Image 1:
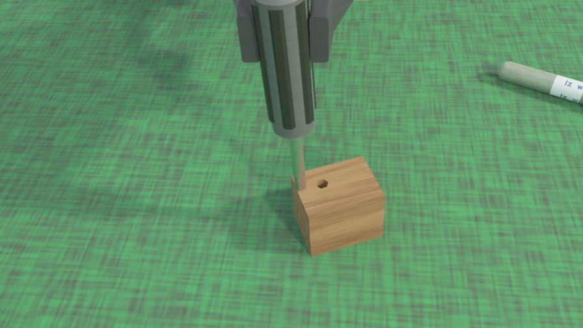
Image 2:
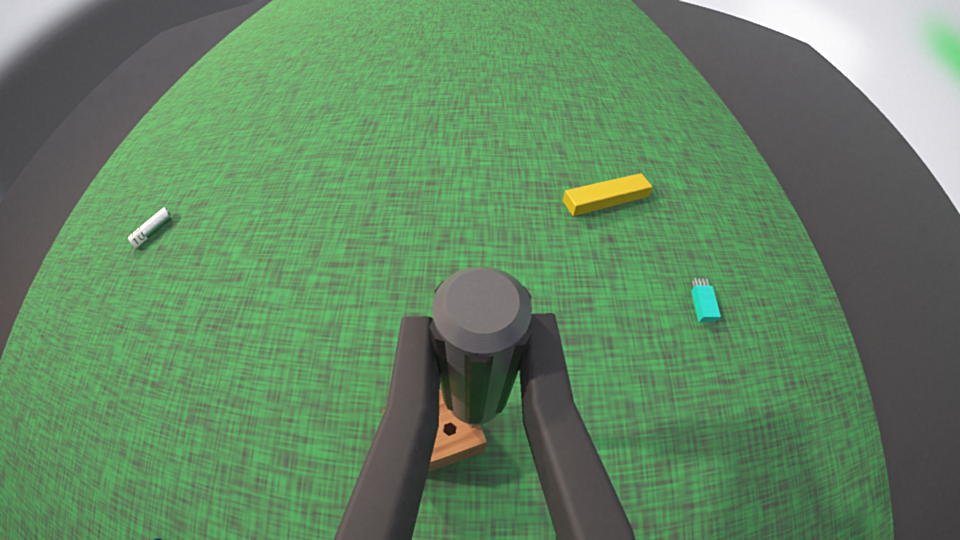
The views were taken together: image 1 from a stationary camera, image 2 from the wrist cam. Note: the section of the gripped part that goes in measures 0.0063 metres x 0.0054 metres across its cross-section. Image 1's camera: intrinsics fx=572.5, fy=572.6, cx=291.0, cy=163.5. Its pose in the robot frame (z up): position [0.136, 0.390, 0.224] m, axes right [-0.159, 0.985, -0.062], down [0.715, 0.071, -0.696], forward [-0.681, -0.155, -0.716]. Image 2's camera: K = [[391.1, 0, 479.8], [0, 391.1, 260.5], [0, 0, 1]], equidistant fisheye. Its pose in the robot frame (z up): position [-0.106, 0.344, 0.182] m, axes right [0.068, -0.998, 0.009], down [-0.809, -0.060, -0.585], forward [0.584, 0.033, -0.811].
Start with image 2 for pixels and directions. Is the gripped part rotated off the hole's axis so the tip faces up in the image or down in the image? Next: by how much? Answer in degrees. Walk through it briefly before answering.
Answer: Tip at (473, 422)
50 mm back along its center line: (475, 393)
If it were straight, that would be at (472, 393)
The difference has a component of 0.2 px down in the image
At about 2.61 px/mm, that's 0.2 / 2.61 = 0.1 mm
Its back end leans asin(0.1 / 50) = 0° that way
=> 0°

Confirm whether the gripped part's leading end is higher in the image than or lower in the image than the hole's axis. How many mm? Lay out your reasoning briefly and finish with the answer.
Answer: Tip at (473, 422), hole at (449, 429)
Gap along the axis ≈ 1.0 mm
Pushed straight in, it lands at (473, 422)
Its miss has a component of 6.8 px up in the image
Scale that way ≈ 1.99 px/mm
Offset = 6.8 / 1.99 = 3.4 mm
=> 3.4 mm higher

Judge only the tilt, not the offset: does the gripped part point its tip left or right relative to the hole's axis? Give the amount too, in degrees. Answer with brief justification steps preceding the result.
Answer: Tip at (473, 422)
50 mm back along its center line: (475, 393)
If it were straight, that would be at (472, 393)
The difference has a component of 3.3 px right
At about 2.77 px/mm, that's 3.3 / 2.77 = 1.2 mm
Its back end leans asin(1.2 / 50) = 1° that way, so its tip points left
=> 1° left
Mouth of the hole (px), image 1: (321, 183)
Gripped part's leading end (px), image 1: (300, 186)
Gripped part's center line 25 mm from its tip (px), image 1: (297, 153)
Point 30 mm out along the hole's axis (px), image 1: (320, 143)
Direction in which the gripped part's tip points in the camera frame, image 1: [0.09, 0.70, 0.71]
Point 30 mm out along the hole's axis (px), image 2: (445, 415)
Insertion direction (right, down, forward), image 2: [-0.01, 0.59, 0.81]
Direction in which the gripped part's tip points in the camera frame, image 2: [-0.03, 0.58, 0.81]
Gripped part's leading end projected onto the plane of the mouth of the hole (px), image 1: (300, 187)

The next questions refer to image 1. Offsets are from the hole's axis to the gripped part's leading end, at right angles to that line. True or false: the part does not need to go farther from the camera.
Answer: False

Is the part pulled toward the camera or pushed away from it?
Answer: pulled

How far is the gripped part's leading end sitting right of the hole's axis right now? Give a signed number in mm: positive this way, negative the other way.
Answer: -11.5

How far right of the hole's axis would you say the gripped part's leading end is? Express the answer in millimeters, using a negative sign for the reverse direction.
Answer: -11.5
